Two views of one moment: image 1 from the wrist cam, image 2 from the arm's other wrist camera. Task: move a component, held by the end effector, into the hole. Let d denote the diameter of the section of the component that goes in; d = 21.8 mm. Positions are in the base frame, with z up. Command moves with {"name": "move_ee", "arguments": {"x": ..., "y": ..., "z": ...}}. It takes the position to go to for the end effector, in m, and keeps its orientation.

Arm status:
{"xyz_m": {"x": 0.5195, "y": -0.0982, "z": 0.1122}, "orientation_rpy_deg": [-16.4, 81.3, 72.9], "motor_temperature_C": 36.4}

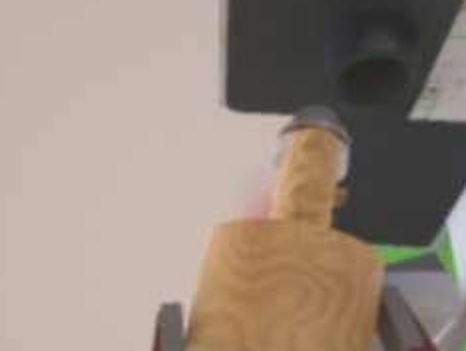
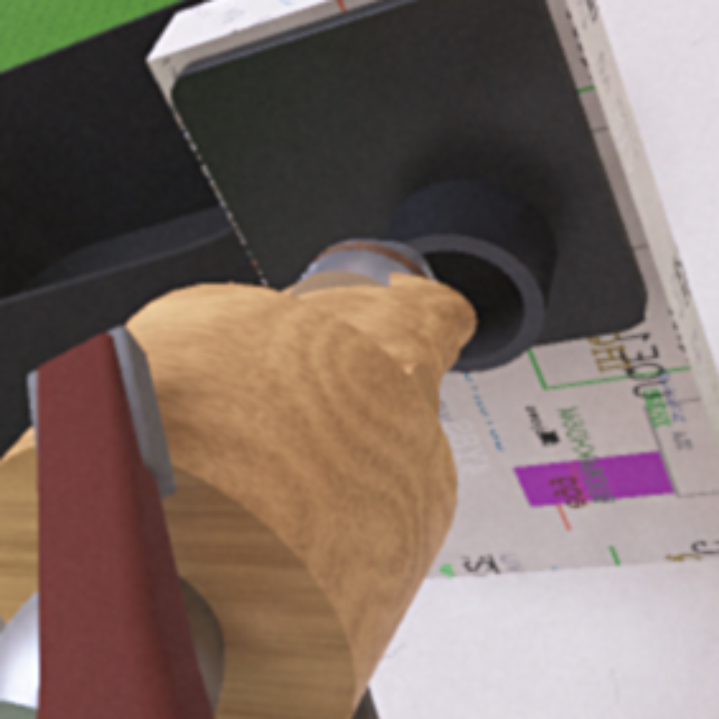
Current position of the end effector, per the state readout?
{"x": 0.5195, "y": -0.0982, "z": 0.1122}
